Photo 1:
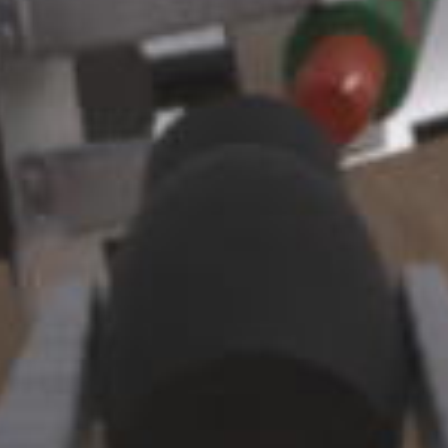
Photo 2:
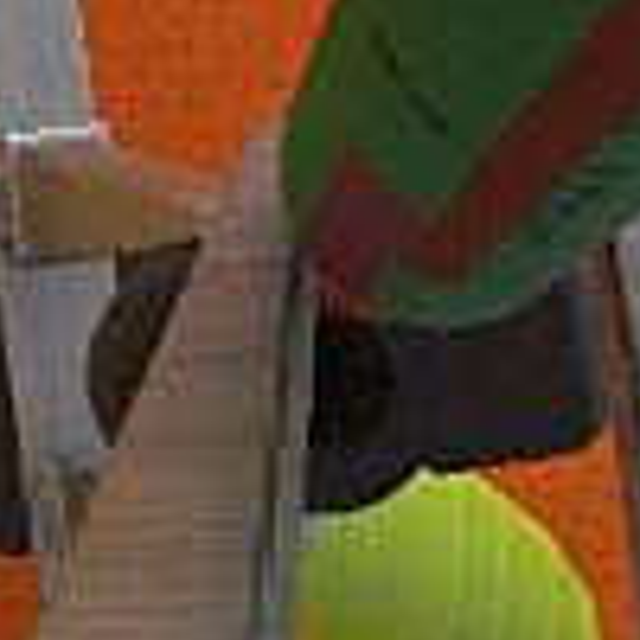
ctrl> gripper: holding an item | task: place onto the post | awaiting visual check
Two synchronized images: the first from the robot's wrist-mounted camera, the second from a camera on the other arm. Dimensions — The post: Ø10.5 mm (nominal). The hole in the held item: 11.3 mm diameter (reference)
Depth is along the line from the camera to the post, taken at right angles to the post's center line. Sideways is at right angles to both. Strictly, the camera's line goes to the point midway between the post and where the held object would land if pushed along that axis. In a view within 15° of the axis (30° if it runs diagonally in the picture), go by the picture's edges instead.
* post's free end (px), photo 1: (327, 111)
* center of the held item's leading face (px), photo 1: (243, 189)
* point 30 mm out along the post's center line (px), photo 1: (293, 182)
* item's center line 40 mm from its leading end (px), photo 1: (251, 392)
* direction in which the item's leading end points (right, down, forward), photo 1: [-0.01, -0.51, 0.86]
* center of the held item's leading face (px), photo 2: (328, 383)
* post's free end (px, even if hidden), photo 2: (378, 248)
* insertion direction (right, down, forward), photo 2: [0.17, -0.21, -0.96]
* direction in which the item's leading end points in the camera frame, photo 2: [0.33, -0.06, -0.94]
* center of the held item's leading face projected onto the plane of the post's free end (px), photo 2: (385, 323)
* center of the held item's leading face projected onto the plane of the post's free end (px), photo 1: (285, 114)
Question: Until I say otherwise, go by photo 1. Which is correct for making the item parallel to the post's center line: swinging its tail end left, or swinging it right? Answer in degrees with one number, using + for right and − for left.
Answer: -12
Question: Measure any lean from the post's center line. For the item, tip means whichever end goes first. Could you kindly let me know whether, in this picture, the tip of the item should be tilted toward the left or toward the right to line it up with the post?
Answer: The tip should be tilted toward the right.
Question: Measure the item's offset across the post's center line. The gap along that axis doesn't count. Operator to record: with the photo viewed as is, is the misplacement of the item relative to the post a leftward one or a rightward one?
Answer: Leftward
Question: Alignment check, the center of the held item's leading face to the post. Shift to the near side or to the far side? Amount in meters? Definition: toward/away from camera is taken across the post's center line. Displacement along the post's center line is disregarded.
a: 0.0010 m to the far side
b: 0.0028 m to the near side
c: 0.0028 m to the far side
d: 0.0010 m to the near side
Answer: b
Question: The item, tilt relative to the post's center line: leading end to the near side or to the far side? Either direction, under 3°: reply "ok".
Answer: ok
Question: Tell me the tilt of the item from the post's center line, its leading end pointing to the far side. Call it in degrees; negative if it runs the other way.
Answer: -2
